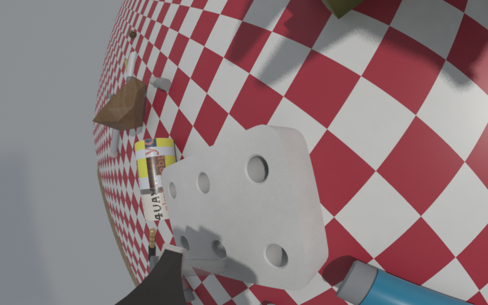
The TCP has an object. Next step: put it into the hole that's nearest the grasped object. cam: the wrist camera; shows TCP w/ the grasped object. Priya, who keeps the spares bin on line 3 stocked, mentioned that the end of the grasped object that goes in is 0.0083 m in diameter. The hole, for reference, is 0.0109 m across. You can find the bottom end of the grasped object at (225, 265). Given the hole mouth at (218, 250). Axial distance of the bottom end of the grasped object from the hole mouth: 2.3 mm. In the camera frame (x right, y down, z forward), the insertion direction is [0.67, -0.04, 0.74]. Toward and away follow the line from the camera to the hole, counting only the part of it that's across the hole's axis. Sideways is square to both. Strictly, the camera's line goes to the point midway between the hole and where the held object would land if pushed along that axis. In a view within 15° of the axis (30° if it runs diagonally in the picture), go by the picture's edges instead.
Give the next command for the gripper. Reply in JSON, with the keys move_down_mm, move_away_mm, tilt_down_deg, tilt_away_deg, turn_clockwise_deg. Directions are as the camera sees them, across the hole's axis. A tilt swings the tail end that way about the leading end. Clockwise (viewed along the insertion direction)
{"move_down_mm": -9.2, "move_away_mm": 2.1, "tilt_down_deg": 21, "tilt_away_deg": 0, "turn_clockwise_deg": 0}
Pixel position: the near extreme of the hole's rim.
(223, 247)
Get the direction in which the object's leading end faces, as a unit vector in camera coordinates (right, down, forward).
[0.80, 0.23, 0.56]
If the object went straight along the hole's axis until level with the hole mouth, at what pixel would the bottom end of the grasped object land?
(228, 264)
